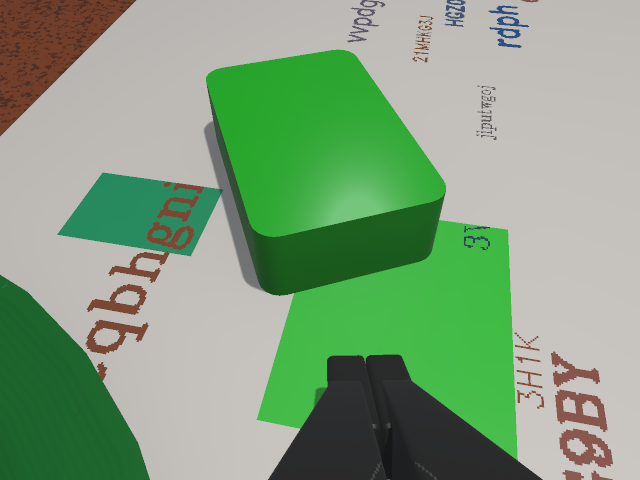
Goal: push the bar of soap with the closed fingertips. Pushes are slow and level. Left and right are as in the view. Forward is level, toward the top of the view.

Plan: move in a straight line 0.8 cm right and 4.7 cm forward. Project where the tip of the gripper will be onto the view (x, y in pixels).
[384, 217]

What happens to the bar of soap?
It slides, and turns counterclockwise by about 5° (seen from above).
